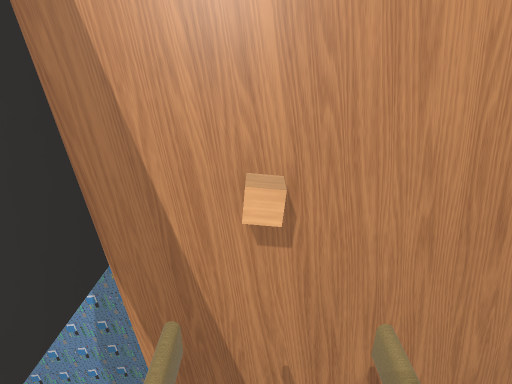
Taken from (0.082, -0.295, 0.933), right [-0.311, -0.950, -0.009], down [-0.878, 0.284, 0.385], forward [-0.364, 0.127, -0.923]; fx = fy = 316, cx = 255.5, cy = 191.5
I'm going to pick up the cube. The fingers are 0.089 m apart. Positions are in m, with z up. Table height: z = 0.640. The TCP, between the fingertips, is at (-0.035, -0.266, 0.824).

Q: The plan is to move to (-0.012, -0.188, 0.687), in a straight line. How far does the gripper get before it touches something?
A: All the way
